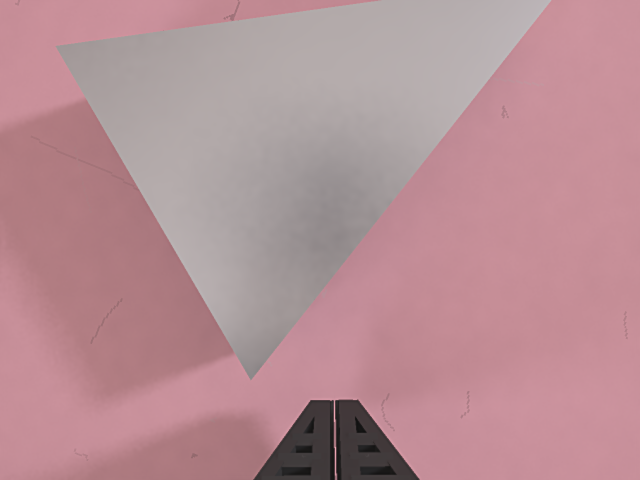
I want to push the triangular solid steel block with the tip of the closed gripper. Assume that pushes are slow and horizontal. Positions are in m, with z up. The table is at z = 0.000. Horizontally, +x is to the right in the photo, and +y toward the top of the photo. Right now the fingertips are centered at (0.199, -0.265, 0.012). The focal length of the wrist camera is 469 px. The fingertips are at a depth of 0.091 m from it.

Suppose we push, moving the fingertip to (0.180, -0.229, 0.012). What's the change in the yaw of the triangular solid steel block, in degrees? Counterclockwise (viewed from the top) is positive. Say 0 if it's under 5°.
-31
